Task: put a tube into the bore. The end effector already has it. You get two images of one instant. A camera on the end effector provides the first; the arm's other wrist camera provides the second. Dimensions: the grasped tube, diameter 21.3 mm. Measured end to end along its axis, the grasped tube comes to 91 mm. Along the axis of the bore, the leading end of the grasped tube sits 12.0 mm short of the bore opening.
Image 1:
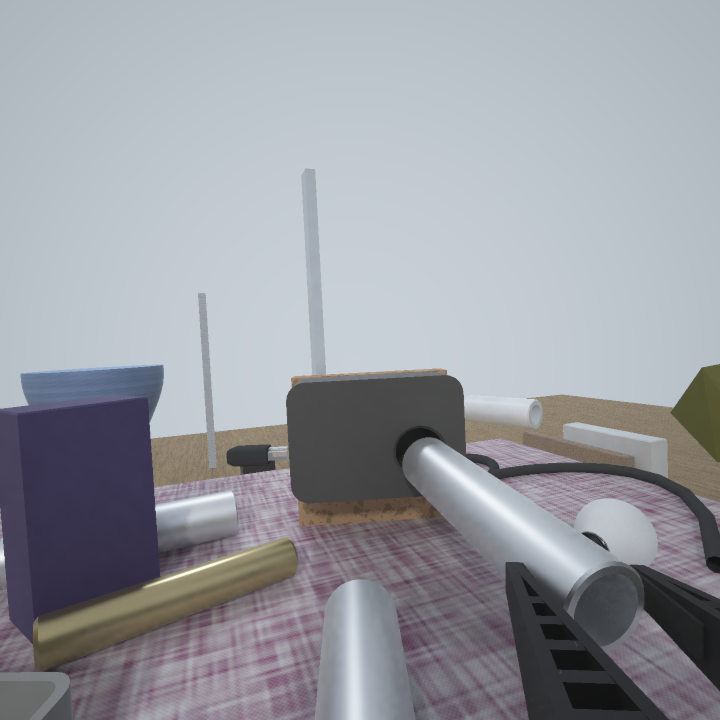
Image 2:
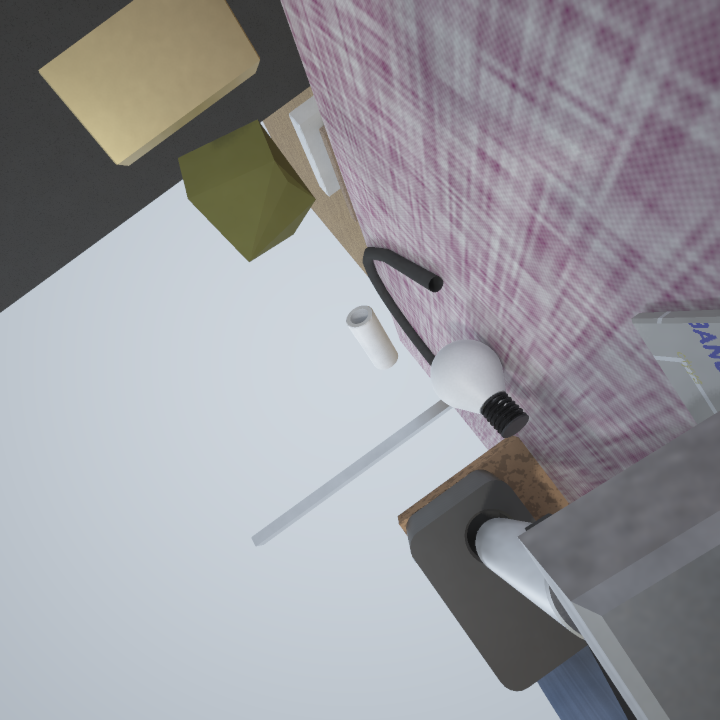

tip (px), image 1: [426, 462]
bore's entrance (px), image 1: [420, 452]
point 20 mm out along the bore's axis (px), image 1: [430, 465]
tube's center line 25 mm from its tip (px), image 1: [455, 486]
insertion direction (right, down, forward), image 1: [-0.03, -0.04, 1.00]
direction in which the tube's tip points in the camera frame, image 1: [-0.25, -0.12, 0.96]
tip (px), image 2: [502, 545]
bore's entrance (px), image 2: [492, 537]
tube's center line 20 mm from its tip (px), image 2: [514, 550]
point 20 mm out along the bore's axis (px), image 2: [506, 553]
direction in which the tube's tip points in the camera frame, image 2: [0.11, 0.30, 0.95]
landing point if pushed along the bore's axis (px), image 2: [494, 535]
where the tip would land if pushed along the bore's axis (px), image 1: [420, 455]
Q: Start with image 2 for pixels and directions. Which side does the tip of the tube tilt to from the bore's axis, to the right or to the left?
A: right
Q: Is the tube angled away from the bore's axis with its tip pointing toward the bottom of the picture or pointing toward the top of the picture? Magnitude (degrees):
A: 13 degrees down
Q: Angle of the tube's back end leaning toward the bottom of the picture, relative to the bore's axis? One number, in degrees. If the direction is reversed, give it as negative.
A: -13
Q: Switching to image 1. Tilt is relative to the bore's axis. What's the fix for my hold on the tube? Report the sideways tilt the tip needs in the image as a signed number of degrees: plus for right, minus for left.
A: 12°
